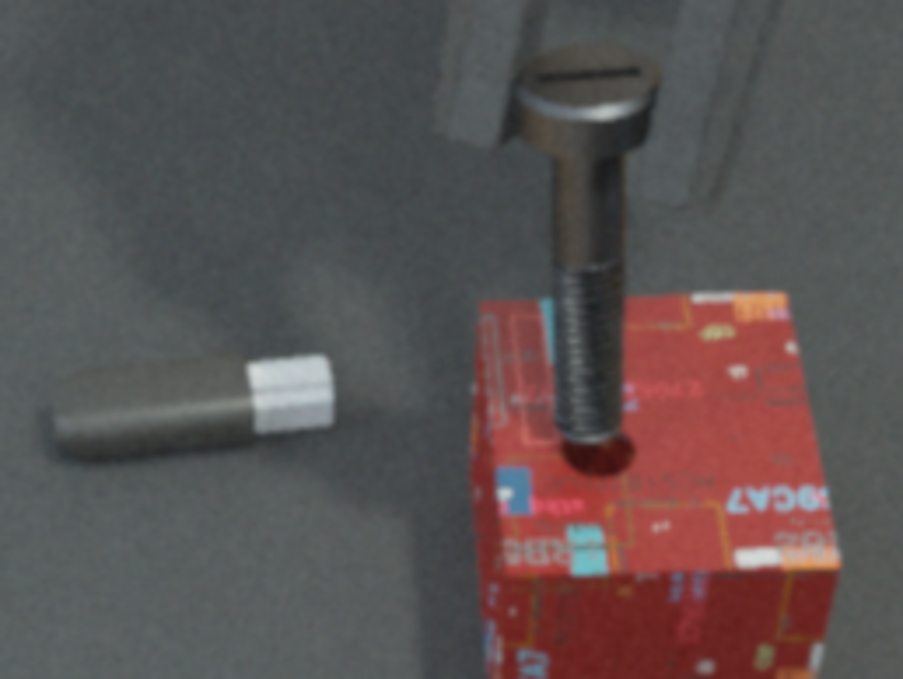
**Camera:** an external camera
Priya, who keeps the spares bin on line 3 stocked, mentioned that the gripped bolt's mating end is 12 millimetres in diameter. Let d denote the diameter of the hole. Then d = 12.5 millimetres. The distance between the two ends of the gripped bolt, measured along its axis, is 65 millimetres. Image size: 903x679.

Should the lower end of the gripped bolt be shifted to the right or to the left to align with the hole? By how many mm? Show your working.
Tip at (588, 423), hole at (598, 450)
Gap along the axis ≈ 3.9 mm
Pushed straight in, it lands at (586, 439)
Its miss has a component of 12.6 px to the left
Scale that way ≈ 6.05 px/mm
Offset = 12.6 / 6.05 = 2.1 mm
Final answer: right, 2.1 mm
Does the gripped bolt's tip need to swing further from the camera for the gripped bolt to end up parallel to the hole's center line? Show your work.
If it were straight, the gripped bolt would be seen about 43° from end-on
It's seen about 54° from end-on
Its back end leans 54 - 43 = 11° further from the camera, so its tip points nearer to the camera
Final answer: yes
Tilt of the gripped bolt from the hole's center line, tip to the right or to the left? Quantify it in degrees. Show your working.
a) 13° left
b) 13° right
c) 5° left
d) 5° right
Tip at (588, 423)
50 mm back along its center line: (588, 161)
If it were straight, that would be at (612, 199)
The difference has a component of 28.0 px to the left
At about 6.57 px/mm, that's 28.0 / 6.57 = 4.3 mm
Its back end leans asin(4.3 / 50) = 5° that way, so its tip points to the right
Final answer: d
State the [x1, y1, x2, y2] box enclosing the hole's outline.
[560, 423, 636, 478]
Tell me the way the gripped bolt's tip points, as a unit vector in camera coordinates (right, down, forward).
[0.09, 0.78, 0.62]
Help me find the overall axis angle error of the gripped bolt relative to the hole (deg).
12°
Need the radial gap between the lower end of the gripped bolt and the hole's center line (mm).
3.1 mm
